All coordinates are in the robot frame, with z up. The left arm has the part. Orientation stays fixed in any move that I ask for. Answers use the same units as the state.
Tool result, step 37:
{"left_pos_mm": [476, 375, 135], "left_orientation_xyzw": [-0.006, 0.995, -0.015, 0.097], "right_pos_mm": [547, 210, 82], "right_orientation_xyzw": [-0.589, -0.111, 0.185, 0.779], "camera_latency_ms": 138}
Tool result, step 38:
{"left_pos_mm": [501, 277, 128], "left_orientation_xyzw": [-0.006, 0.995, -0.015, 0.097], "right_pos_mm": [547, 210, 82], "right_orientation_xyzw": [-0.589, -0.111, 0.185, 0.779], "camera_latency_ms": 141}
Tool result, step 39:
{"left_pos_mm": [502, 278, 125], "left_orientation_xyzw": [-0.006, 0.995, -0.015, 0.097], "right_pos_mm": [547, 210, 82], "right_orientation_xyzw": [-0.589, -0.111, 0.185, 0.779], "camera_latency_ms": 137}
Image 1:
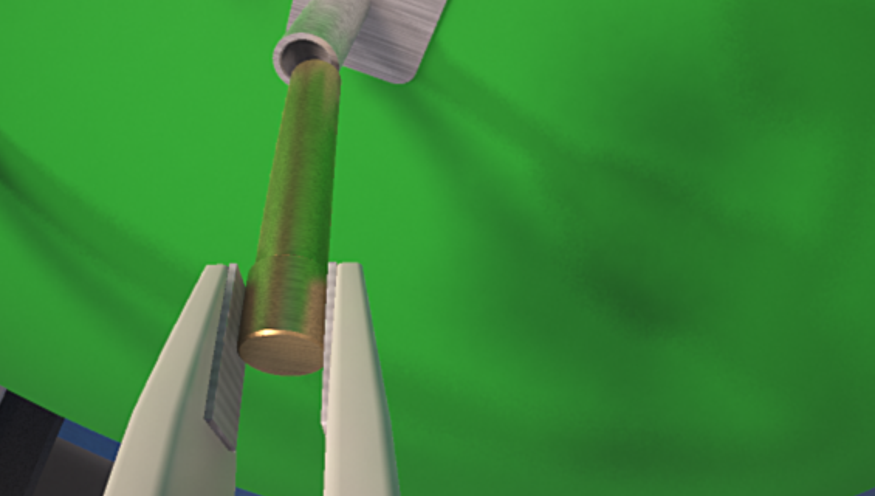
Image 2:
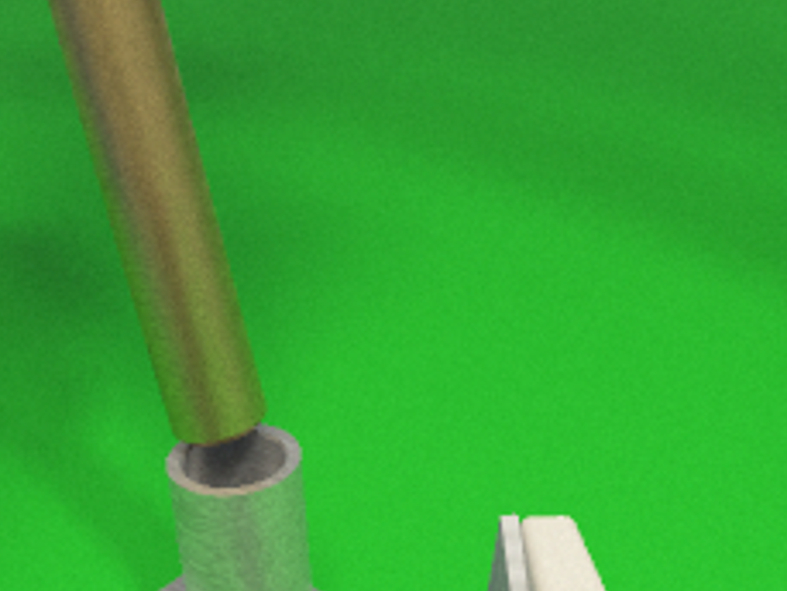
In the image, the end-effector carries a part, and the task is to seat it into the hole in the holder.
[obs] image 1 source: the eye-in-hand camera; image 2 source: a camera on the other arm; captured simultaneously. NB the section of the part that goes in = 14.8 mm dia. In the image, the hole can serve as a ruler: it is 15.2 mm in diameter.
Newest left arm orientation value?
[-0.006, 0.995, -0.015, 0.097]
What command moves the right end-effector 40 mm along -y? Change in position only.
[0, -40, 0]
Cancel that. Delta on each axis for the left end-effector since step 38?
[1, 1, -3]
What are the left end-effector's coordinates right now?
[502, 278, 125]
